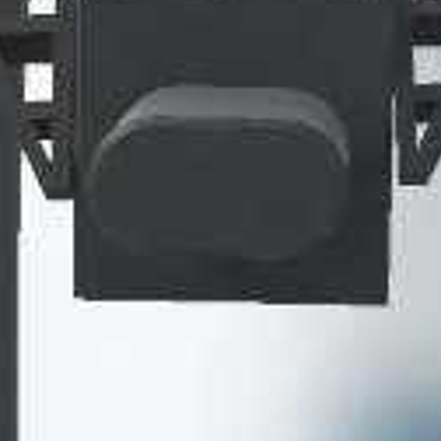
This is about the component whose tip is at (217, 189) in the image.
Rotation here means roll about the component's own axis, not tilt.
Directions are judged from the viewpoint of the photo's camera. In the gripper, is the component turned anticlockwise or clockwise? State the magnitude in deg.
Clockwise, 4°

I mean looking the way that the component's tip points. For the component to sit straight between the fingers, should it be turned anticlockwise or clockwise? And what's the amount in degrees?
Clockwise, 4°

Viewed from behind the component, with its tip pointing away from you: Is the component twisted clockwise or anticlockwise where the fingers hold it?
Anticlockwise
